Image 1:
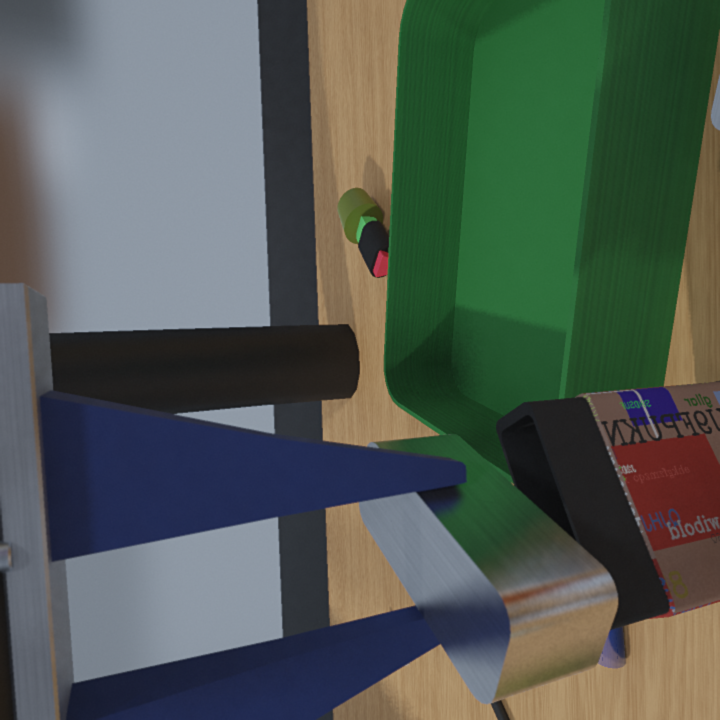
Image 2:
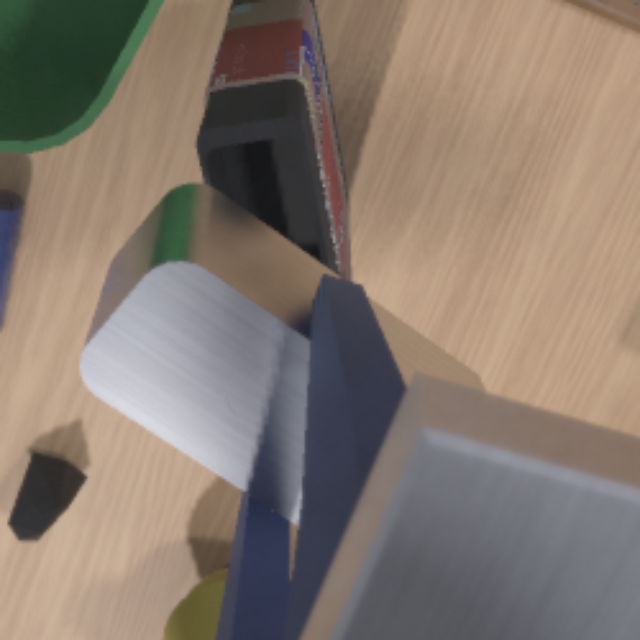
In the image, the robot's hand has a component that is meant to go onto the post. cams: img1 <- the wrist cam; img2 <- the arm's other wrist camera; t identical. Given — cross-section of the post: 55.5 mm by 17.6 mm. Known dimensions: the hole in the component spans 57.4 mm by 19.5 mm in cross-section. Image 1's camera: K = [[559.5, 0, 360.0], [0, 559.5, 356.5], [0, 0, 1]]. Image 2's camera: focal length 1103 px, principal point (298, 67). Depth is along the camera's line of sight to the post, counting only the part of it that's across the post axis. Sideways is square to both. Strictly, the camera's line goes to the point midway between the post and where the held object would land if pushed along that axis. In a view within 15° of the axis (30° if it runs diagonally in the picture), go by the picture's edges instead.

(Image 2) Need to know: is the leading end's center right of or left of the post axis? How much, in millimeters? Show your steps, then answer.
Leading end at (300, 336), post at (277, 275)
Gap along the axis ≈ 14.7 mm
Pushed straight on, it lands at (302, 288)
Its miss has a component of 25.9 px right
Scale that way ≈ 5.95 px/mm
Offset = 25.9 / 5.95 = 4.4 mm
Answer: 4.4 mm right
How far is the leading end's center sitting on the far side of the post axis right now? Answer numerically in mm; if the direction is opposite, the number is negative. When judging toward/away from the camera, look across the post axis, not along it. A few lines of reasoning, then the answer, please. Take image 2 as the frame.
Image 2: leading end at (300, 336), post at (277, 275)
Image 1: leading end at (508, 532), post at (545, 513)
Let g be the gap along the axis, d the offset away from image 2's camera, and s the offset to the right in image 2
s ≈ 4.3 mm
In image 2 it looks 9.0 mm out along the axis: 0.49 g + 0.87 d - 0.02 s = 9.0
In image 1 it looks 9.2 mm out along the axis: 0.79 g + 0.07 d - 0.61 s = 9.2
Solving: g = 14.8 mm, d = 2.1 mm
Answer: 2.1
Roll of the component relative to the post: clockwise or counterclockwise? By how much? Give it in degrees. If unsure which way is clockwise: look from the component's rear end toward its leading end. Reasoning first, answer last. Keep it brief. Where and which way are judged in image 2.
Across its leading end, its midline runs from (139, 225) to (450, 439)
Matched to the post, that would run from (264, 155) to (332, 498)
So it's rolled about 42° counterclockwise
Answer: 42° counterclockwise
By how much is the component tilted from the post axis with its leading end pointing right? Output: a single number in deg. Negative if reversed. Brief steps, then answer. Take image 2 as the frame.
Leading end at (300, 336)
20 mm back along its center line: (302, 414)
If it were straight, that would be at (297, 415)
The difference has a component of 4.9 px right
At about 7.23 px/mm, that's 4.9 / 7.23 = 0.7 mm
Its rear end leans asin(0.7 / 20) = 2° that way, so its leading end points left
Answer: -2
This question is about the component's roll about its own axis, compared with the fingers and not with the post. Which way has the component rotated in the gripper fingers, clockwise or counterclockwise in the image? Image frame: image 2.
Clockwise
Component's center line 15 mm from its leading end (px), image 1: (454, 543)
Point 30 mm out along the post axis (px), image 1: (441, 532)
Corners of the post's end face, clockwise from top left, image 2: (192, 131), (300, 114), (355, 407), (256, 420)
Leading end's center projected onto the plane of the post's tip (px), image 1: (558, 523)
